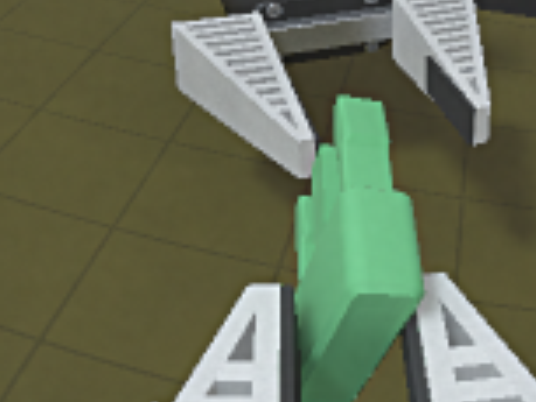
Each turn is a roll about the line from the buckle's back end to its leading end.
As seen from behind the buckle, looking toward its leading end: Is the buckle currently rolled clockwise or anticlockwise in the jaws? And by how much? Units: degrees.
clockwise, 18°

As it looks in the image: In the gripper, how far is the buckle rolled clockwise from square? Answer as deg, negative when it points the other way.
18

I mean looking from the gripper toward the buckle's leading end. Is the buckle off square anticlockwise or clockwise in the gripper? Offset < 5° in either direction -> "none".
clockwise
